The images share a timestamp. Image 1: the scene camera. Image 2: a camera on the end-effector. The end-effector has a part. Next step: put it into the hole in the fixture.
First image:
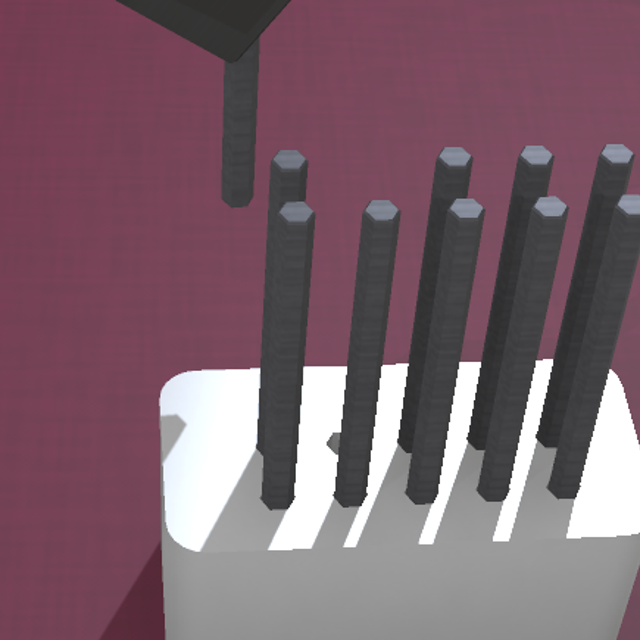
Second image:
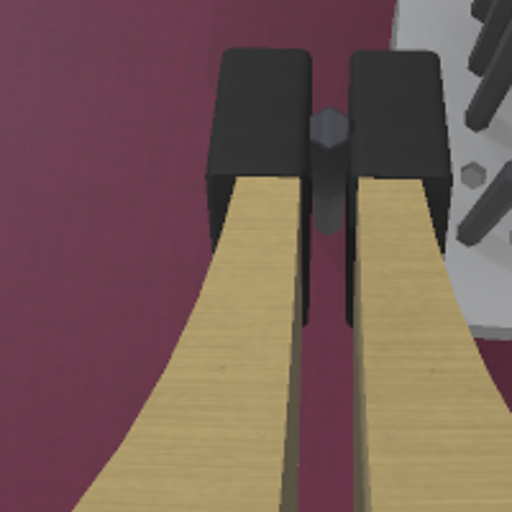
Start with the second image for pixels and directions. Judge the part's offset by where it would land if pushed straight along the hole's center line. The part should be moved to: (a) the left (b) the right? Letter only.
b
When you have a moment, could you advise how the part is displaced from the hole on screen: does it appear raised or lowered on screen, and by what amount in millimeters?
Lowered, 10.7 mm
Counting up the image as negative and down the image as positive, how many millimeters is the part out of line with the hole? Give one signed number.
+10.7 mm
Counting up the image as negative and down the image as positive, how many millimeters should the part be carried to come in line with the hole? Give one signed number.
-10.7 mm
